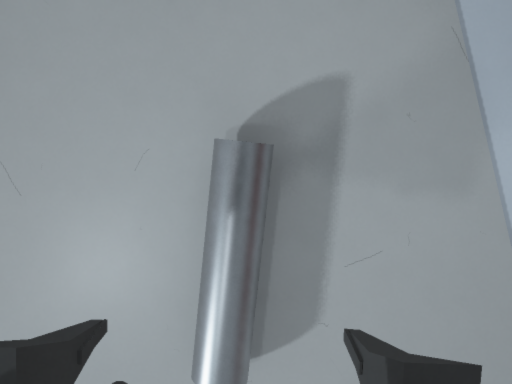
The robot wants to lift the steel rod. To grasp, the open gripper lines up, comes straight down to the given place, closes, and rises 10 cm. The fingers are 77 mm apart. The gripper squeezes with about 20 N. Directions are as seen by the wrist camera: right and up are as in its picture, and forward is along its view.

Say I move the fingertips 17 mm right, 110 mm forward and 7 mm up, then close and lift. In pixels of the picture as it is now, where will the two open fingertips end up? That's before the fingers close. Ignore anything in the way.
(199, 256) and (336, 262)

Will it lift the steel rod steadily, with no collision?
Yes

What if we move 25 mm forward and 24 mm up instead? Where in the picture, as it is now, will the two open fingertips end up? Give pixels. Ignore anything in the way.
(128, 243) and (331, 251)

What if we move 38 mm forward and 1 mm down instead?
(136, 300) and (325, 307)

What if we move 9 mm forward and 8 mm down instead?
(115, 340) and (338, 349)

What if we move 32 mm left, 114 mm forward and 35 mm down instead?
(115, 328) and (250, 334)

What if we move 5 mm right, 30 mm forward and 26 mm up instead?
(145, 236) and (342, 243)

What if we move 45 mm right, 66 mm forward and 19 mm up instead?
(248, 243) and (413, 249)

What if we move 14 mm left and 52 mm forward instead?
(113, 291) and (289, 298)

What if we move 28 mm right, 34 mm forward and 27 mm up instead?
(204, 233) and (396, 240)
